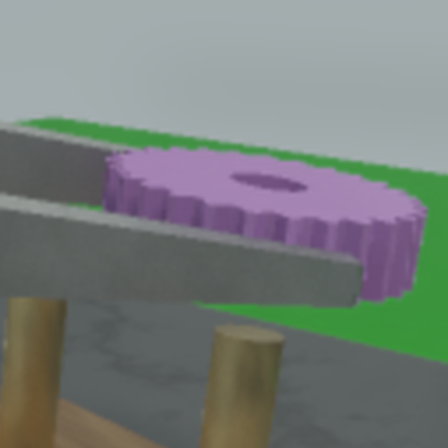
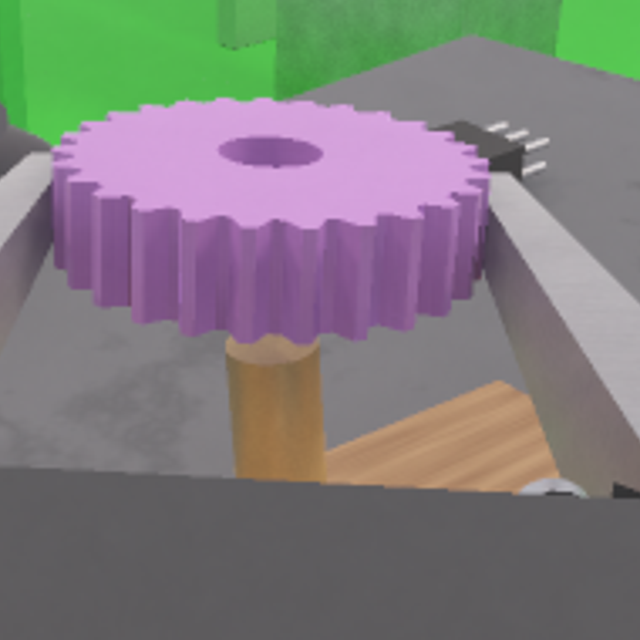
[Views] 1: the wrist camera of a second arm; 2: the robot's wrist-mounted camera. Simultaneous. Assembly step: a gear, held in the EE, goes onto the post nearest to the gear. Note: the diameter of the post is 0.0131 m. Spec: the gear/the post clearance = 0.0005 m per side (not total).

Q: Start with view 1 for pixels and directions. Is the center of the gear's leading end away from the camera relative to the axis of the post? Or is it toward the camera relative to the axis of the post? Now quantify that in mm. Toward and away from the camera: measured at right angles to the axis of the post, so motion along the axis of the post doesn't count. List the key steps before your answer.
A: View 1: leading end at (258, 257), post at (249, 332)
View 2: leading end at (266, 248), post at (271, 343)
Let g be the gap along the axis, d the offset away from view 1's camera, and s the offset to the right in view 1
s ≈ -0.3 mm
In view 1 it looks 13.8 mm out along the axis: 0.98 g + 0.2 d = 13.8
In view 2 it looks 0.1 mm across the axis (right is positive): -0.98 d + 0.21 s = 0.1
Solving: g = 14.1 mm, d = -0.2 mm
Final answer: toward, 0.2 mm
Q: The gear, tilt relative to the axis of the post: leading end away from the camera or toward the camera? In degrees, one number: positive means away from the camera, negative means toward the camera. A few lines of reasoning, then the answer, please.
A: If it were straight, the gear would be seen about 82° from end-on
It's seen about 76° from end-on
Its tail end leans 82 - 76 = 6° toward the camera, so its leading end points away from the camera
Final answer: 6
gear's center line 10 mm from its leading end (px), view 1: (266, 203)
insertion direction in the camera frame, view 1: [-0.15, 0.94, 0.29]
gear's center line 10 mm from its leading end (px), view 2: (269, 178)
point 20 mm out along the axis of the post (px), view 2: (262, 207)
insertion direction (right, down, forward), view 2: [0.07, 0.96, 0.25]
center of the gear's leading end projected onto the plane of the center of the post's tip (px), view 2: (272, 344)
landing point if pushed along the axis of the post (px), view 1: (247, 332)
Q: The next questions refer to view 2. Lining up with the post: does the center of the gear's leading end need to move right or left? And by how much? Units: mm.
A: left, 0.1 mm
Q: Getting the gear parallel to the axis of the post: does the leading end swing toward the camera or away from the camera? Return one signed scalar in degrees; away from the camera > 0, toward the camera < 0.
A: -1
